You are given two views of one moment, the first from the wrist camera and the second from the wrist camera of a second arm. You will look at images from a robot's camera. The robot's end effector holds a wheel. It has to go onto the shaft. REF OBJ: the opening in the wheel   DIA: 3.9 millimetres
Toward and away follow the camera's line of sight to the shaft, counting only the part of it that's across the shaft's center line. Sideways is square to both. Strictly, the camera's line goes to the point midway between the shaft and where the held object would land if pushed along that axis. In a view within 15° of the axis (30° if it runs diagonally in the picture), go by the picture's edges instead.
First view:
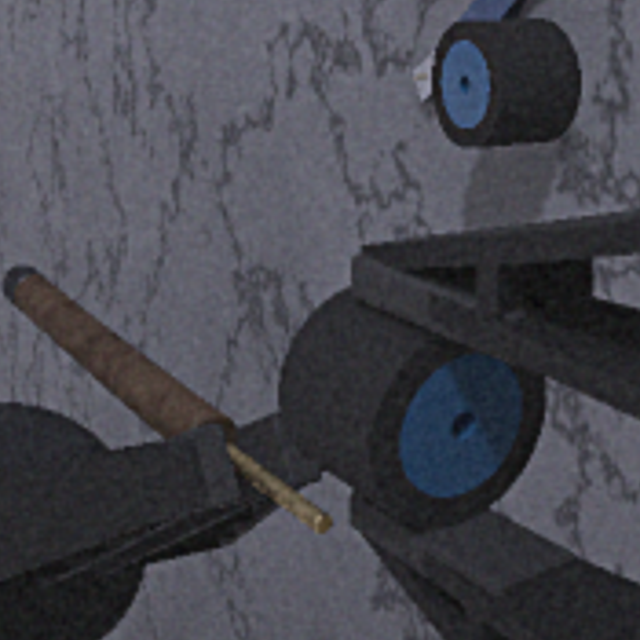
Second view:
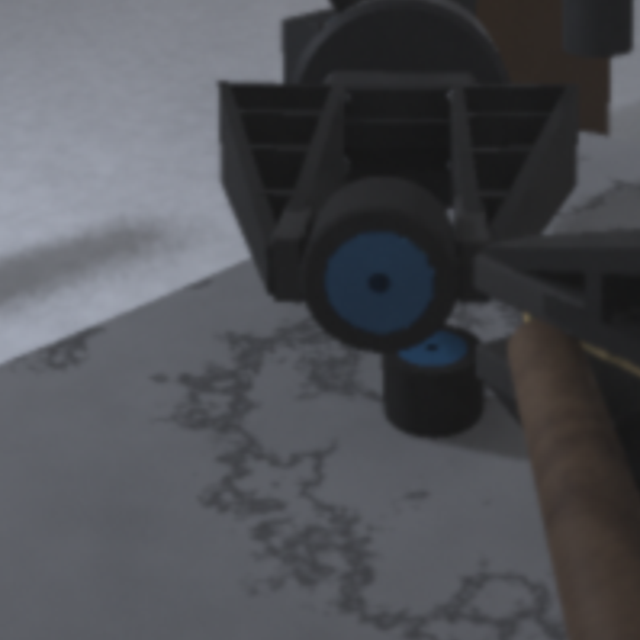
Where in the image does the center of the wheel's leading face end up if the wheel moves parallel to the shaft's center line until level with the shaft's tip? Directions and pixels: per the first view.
[348, 367]
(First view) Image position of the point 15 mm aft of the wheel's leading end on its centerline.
[430, 409]
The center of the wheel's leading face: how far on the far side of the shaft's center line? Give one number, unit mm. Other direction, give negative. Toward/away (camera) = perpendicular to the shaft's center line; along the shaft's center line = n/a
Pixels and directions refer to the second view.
2.5
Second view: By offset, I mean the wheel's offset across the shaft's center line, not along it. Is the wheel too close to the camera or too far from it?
Too far
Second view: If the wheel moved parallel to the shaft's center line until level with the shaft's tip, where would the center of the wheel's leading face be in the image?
[378, 290]
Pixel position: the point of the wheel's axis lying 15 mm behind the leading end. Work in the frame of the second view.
[382, 255]
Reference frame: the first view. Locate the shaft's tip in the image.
[324, 524]
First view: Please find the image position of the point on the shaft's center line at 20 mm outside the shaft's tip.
[408, 583]
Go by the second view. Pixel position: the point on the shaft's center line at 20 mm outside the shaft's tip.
[511, 232]
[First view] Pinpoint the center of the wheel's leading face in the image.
[363, 374]
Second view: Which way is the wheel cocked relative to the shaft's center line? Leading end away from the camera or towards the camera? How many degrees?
0°
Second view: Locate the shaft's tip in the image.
[521, 267]
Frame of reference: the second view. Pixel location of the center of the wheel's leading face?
[379, 283]
